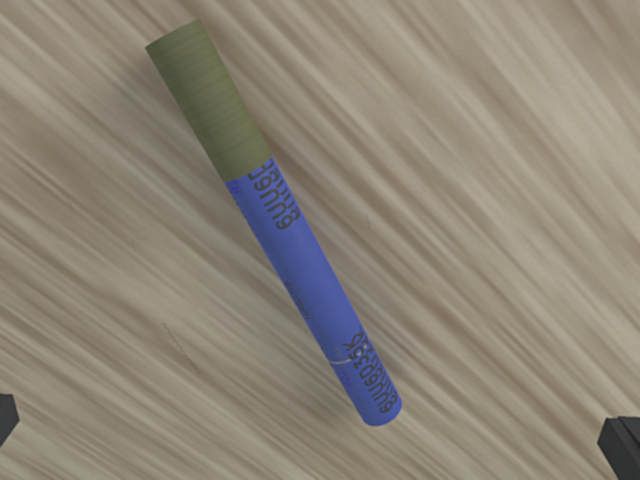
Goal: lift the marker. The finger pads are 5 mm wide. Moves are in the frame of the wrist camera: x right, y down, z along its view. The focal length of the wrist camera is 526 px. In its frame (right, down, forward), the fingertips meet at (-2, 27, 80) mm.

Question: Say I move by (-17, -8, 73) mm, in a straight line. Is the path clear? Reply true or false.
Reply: true

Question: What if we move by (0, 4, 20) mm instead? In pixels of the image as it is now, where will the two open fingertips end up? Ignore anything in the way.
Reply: (79, 394) and (543, 413)

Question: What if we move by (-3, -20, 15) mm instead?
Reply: (49, 267) and (538, 287)

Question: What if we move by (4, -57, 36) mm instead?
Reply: (128, 96) and (528, 113)

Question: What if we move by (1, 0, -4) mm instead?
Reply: (6, 415) and (621, 439)

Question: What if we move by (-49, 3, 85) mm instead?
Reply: (17, 330) and (298, 342)
